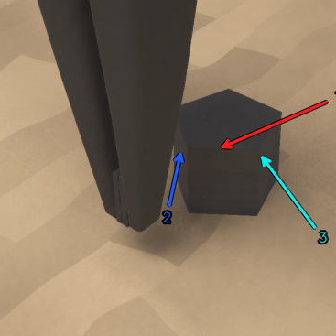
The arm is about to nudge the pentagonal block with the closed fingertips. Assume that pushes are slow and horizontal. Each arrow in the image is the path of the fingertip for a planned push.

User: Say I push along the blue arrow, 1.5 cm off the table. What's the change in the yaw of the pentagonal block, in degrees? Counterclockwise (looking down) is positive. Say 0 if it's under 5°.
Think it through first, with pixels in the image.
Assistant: The push goes from (169, 205) to (180, 153).
In the image, it goes mostly up.
The center of mass is at (225, 153).
The push's line passes left of the center of mass.
Pushing up, left of the center of mass, turns it clockwise.
Answer: -28
